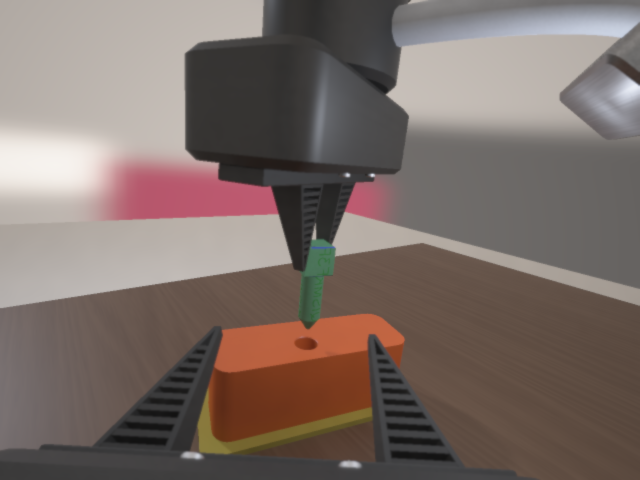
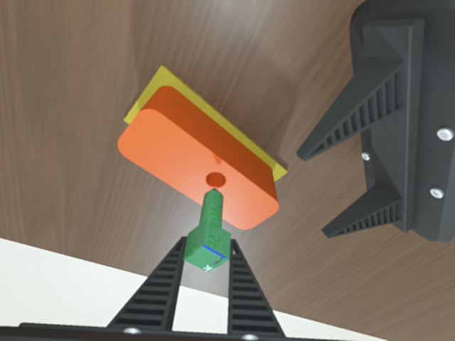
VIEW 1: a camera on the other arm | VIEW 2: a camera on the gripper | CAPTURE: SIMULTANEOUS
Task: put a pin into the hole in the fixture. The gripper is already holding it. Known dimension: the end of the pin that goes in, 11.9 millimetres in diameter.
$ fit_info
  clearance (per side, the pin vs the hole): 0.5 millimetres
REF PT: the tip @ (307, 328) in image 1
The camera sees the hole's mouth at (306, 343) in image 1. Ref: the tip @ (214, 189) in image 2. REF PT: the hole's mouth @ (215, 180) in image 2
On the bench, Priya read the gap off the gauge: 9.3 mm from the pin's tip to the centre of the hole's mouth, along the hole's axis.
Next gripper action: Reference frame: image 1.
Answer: It's lined up and straight, so guide it straight in.
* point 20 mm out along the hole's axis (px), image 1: (309, 310)
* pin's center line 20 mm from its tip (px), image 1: (311, 294)
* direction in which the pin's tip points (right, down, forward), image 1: [-0.10, 0.97, 0.24]
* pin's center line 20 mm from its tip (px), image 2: (211, 213)
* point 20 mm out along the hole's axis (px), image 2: (213, 202)
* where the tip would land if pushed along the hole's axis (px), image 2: (215, 180)
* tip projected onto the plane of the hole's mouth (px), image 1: (306, 343)
